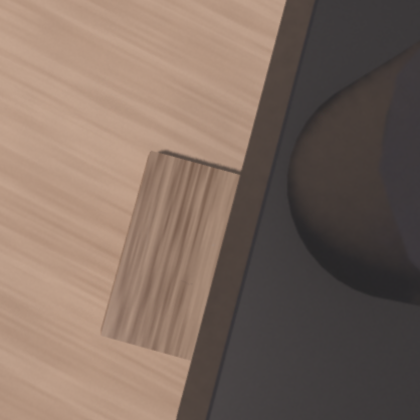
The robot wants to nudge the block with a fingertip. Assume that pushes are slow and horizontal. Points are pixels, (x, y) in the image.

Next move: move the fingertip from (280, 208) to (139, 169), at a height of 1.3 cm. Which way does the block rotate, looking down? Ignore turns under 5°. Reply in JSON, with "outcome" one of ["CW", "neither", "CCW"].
{"outcome": "CCW"}
